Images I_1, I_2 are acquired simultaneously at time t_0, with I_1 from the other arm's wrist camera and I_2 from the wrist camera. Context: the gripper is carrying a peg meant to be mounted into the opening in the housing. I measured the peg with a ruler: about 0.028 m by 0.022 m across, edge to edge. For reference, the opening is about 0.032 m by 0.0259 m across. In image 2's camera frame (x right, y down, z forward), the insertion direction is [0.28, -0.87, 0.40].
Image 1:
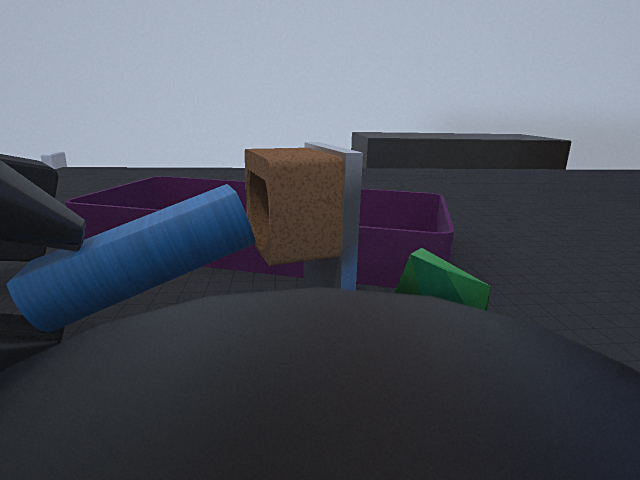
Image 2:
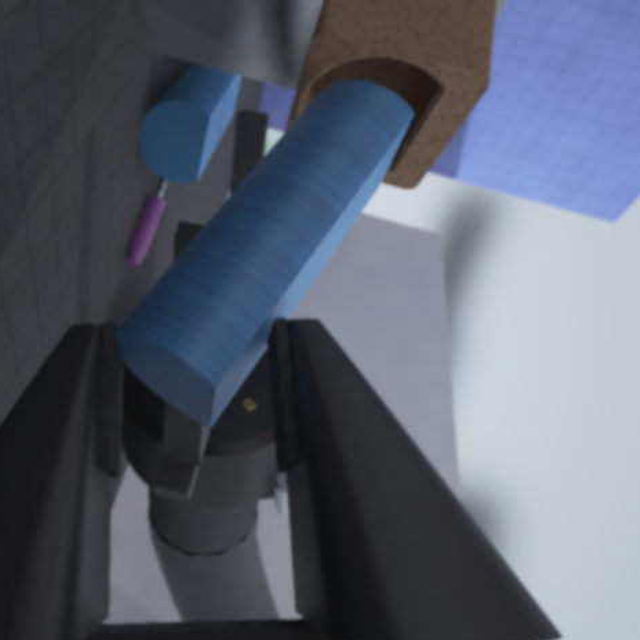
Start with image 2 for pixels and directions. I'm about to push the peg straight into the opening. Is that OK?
No. Tilt the peg's tail end 18 deg to the right and 5 deg further from the camera, pivoting on its tip. Turn it 4 deg clockwise, as seen from its tail end. Then slide it straight in.
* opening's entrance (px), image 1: (256, 203)
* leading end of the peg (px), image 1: (239, 208)
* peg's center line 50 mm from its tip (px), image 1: (100, 265)
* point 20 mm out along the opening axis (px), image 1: (200, 208)
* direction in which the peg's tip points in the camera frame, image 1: [0.89, -0.40, 0.23]
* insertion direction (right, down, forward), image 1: [0.93, -0.10, 0.37]
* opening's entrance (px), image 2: (370, 121)
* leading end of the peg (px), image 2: (362, 138)
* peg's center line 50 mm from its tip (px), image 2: (241, 297)
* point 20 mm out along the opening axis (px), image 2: (356, 189)
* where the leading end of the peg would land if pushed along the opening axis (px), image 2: (366, 118)
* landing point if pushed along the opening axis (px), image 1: (256, 206)
